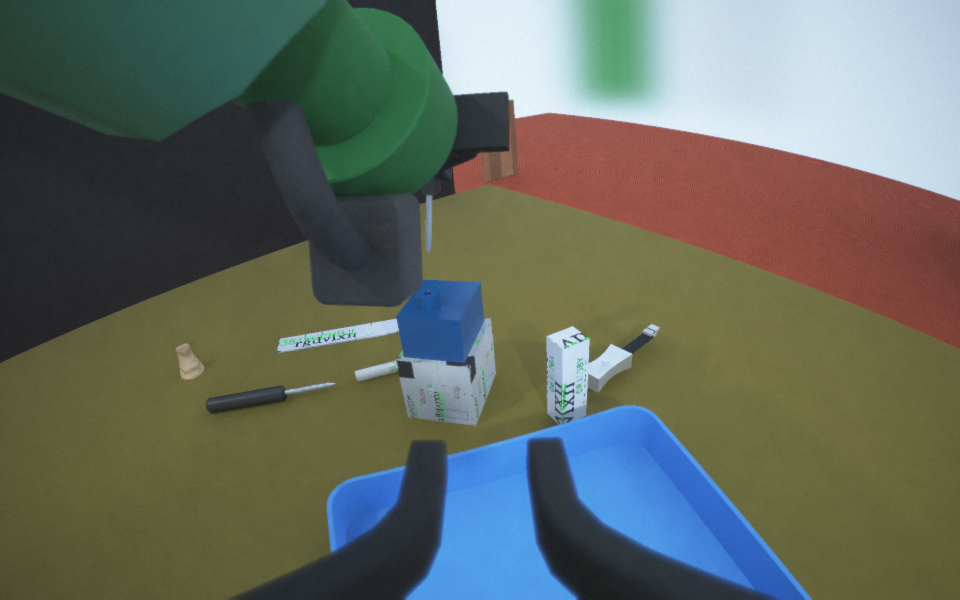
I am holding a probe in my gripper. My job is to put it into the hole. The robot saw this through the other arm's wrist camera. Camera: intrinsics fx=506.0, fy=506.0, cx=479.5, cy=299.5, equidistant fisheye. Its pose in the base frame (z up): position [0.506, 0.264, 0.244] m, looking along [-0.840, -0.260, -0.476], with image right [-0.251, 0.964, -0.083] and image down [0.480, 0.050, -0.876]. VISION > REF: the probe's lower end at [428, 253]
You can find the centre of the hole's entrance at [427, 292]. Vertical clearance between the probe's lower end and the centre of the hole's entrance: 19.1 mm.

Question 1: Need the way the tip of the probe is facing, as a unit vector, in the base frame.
[-0.04, -0.16, -0.99]
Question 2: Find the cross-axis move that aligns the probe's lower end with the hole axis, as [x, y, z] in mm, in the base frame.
[11.9, 0.9, 0.0]
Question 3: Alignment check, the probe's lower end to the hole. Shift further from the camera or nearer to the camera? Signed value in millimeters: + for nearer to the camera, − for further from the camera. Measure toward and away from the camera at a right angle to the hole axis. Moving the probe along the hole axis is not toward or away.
11.3
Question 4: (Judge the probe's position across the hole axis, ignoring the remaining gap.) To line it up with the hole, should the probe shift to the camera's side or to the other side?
the camera's side
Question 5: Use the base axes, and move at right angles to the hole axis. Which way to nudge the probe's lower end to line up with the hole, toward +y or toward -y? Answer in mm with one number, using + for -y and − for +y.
-0.9
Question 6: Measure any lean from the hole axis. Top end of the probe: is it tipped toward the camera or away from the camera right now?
toward
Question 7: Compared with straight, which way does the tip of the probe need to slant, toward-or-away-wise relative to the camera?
Toward the camera
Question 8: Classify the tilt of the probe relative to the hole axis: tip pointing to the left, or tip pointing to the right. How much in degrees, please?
left, 7°
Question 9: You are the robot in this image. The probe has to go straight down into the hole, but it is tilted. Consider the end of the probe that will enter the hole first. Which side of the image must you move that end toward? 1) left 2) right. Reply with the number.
2
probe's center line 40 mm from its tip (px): [429, 189]
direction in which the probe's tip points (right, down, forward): [-0.06, 0.84, 0.54]
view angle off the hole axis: 63°
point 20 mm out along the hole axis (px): [422, 261]
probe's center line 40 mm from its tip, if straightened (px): [419, 187]
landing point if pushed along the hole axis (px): [432, 283]
